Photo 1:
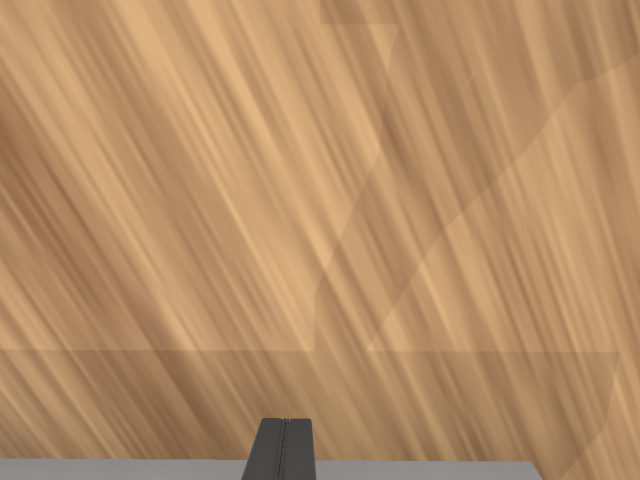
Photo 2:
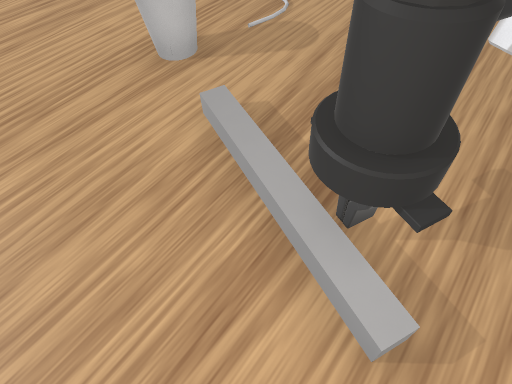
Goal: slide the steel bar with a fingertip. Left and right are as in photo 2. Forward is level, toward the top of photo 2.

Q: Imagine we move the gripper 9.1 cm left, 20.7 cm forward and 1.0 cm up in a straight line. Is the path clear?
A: Yes
